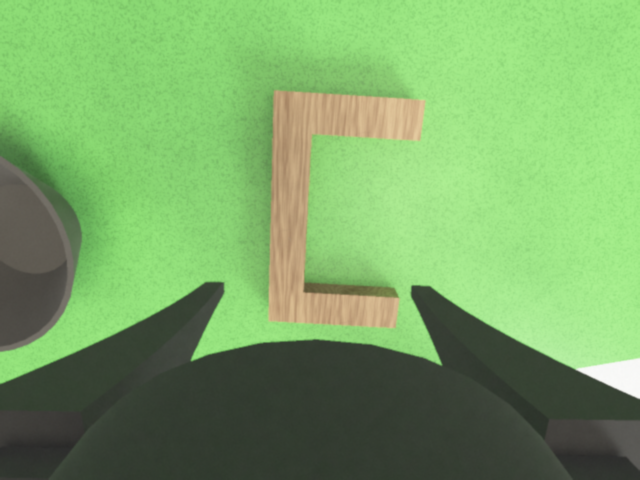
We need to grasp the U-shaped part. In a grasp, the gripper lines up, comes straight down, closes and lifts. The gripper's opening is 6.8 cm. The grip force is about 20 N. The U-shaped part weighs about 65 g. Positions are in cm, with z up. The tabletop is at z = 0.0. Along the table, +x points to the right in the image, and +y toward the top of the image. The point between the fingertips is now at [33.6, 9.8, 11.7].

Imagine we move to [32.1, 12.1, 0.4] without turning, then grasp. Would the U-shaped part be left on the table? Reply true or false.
false
